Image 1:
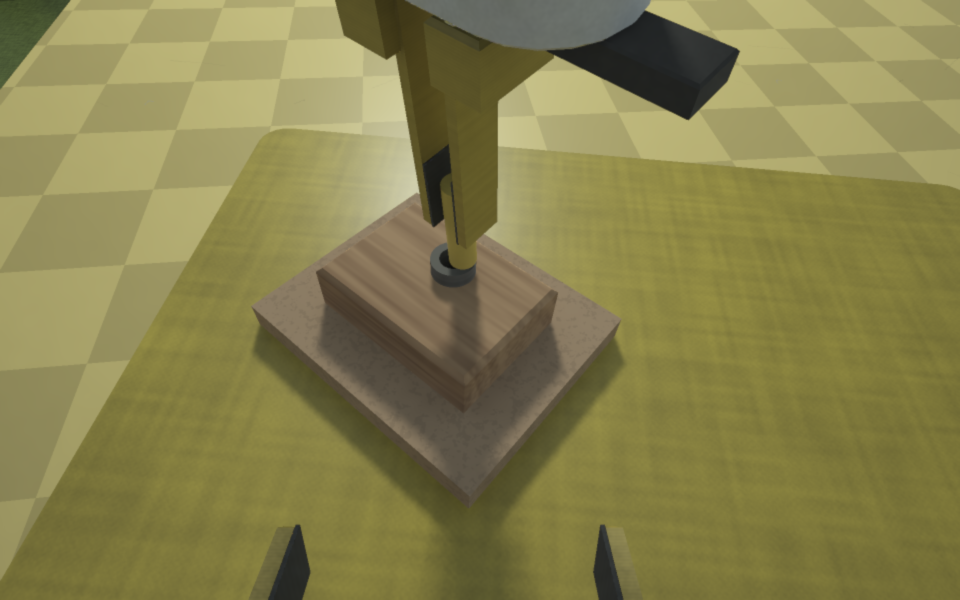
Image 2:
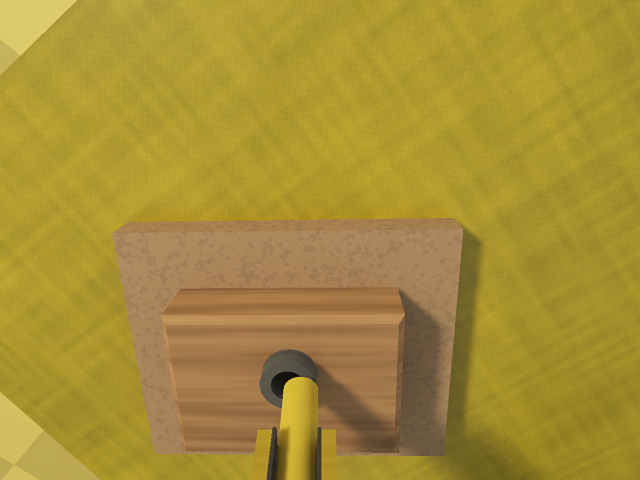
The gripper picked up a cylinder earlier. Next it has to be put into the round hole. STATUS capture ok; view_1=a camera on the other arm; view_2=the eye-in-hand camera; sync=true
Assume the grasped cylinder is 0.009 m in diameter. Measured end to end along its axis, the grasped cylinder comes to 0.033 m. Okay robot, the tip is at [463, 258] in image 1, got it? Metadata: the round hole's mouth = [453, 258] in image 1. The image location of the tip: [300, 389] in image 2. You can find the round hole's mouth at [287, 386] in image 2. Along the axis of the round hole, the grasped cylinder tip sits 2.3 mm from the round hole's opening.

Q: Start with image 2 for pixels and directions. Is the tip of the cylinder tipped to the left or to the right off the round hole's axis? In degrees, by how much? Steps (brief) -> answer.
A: Tip at [300, 389]
20 mm back along its center line: [297, 458]
If it were straight, that would be at [293, 449]
The difference has a component of 4.6 px to the right
At about 4.52 px/mm, that's 4.6 / 4.52 = 1.0 mm
Its tail end leans asin(1.0 / 20) = 3° that way, so its tip points to the left
Answer: 3 degrees left
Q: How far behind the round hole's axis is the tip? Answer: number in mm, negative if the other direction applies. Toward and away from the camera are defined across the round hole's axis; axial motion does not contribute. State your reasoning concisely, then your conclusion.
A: Image 2: tip at [300, 389], round hole at [287, 386]
Image 1: tip at [463, 258], round hole at [453, 258]
Let g be the gap along the axis, d the offset away from image 2's camera, and s the offset to the right in image 2
s ≈ 3.6 mm
In image 2 it looks 0.4 mm out along the axis: 0.62 g + 0.78 d - 0.02 s = 0.4
In image 1 it looks 0.1 mm out along the axis: 0.68 g - 0.46 d - 0.57 s = 0.1
Solving: g = 2.3 mm, d = -1.2 mm
Answer: -1.2
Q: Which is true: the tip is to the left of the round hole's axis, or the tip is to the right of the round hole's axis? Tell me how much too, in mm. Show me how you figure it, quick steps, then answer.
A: Tip at [300, 389], round hole at [287, 386]
Gap along the axis ≈ 2.3 mm
Pushed straight in, it lands at [301, 384]
Its miss has a component of 13.3 px to the right
Scale that way ≈ 3.75 px/mm
Offset = 13.3 / 3.75 = 3.5 mm
Answer: 3.5 mm right
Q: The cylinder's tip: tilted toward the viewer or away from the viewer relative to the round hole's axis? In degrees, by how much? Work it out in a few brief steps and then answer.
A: If it were straight, the cylinder would be seen about 39° from end-on
It's seen about 46° from end-on
Its tail end leans 46 - 39 = 7° away from the viewer, so its tip points toward the viewer
Answer: 7 degrees toward
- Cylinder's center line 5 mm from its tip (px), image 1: [462, 248]
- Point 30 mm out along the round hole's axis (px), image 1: [453, 186]
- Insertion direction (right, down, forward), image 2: [0.03, -0.34, 0.94]
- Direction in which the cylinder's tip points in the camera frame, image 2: [0.00, -0.46, 0.89]
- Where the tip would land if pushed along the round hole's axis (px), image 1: [463, 262]
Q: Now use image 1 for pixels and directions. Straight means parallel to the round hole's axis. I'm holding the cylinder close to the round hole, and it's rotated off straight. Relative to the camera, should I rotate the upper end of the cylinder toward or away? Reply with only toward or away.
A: away
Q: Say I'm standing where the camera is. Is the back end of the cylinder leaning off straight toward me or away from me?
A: Toward
